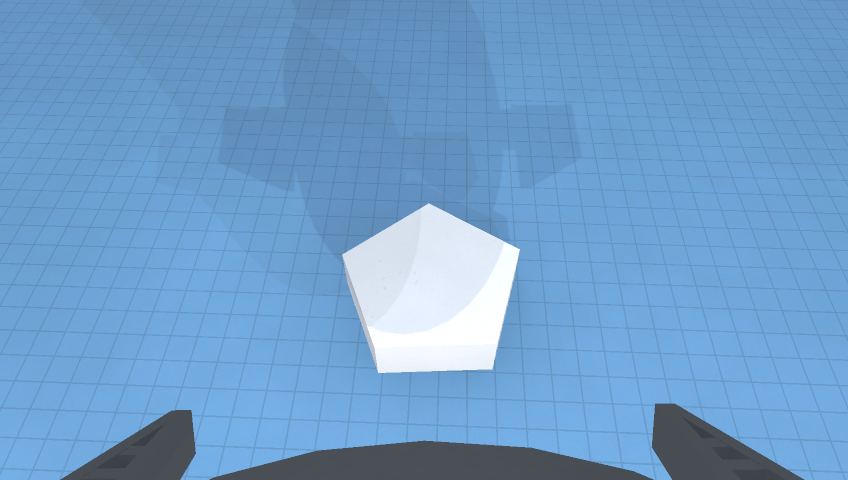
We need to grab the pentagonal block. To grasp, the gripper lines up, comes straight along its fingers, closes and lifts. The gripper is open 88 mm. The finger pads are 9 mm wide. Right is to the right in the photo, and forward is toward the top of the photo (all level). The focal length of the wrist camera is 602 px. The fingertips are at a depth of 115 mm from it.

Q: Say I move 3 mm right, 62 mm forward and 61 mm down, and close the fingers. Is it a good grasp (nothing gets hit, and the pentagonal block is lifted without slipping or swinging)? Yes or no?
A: No
